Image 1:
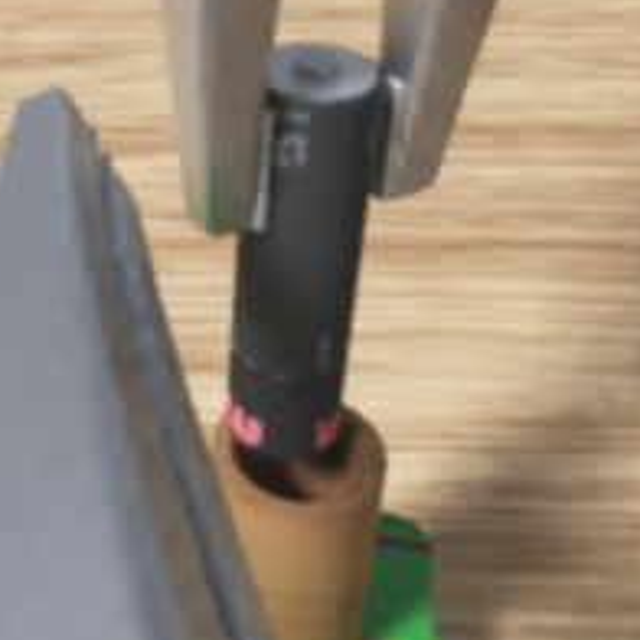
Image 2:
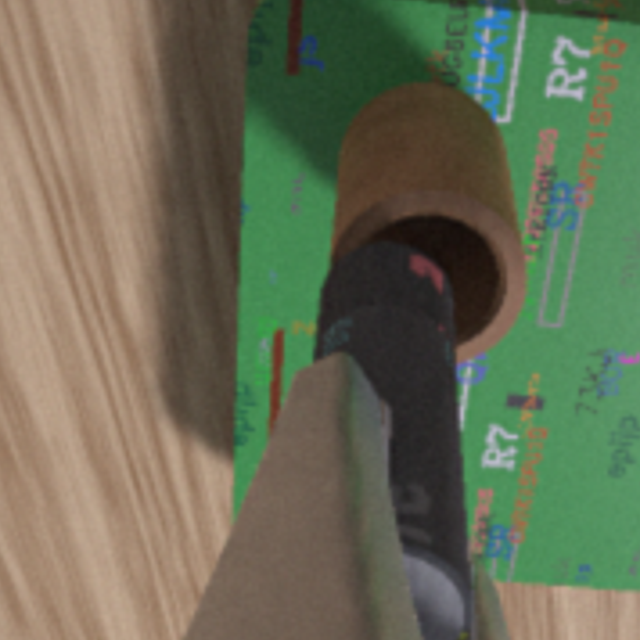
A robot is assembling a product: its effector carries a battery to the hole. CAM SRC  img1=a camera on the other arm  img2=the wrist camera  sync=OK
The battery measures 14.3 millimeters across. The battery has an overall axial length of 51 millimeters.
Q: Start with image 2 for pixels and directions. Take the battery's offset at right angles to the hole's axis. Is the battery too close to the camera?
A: No.

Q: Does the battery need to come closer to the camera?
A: Yes.

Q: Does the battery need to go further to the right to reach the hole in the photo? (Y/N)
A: Y

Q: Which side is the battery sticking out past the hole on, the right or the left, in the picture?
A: left

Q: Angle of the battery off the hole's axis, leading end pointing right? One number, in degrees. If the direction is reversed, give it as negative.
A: 0

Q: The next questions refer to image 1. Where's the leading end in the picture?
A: (281, 420)

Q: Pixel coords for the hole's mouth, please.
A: (299, 449)

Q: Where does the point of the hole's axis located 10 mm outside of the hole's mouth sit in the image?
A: (305, 388)

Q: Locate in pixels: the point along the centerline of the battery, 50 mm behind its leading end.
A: (315, 69)

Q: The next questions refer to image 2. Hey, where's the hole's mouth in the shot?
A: (427, 283)

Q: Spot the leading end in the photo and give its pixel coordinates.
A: (385, 301)

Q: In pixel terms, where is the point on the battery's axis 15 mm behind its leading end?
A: (384, 374)

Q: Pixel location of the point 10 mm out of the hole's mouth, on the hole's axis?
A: (429, 329)

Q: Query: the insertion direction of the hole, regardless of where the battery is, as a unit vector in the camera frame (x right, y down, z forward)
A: [0.00, -0.58, 0.81]

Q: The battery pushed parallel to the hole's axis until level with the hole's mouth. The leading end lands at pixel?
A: (385, 301)

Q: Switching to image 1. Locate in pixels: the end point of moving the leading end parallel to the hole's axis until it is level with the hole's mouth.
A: (281, 421)

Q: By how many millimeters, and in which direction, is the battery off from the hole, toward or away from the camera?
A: 4 mm away from the camera

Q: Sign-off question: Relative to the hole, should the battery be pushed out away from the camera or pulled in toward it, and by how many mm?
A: In toward the camera, 4 mm
